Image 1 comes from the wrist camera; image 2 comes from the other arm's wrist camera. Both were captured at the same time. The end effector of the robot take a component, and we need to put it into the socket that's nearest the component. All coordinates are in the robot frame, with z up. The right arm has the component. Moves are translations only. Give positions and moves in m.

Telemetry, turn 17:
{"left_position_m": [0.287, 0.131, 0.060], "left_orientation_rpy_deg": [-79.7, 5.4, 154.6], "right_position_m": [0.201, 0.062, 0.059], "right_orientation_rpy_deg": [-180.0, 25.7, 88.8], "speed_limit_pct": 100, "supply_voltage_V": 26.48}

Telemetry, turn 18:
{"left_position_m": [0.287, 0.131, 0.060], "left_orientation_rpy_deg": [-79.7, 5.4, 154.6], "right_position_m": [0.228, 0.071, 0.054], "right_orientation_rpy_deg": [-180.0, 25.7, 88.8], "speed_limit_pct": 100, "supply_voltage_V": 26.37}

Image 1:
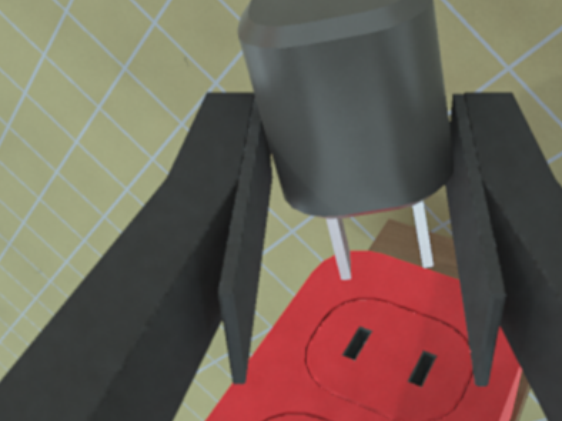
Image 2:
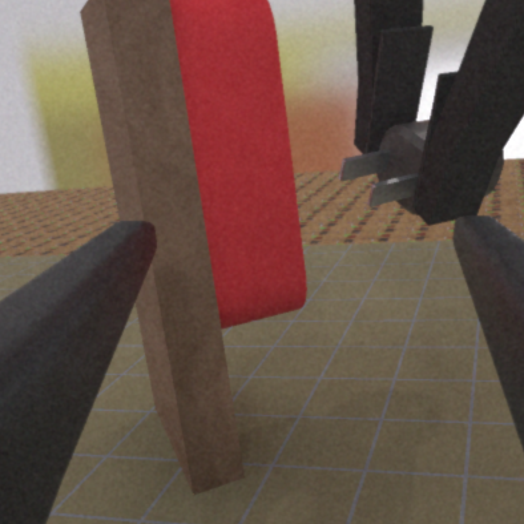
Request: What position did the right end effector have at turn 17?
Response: [0.201, 0.062, 0.059]
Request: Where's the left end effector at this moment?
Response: [0.287, 0.131, 0.060]
